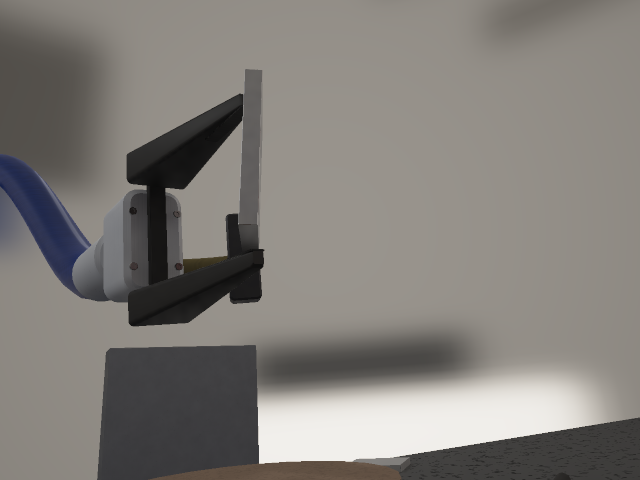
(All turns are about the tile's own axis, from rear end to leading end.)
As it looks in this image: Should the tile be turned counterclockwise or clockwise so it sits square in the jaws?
Counterclockwise
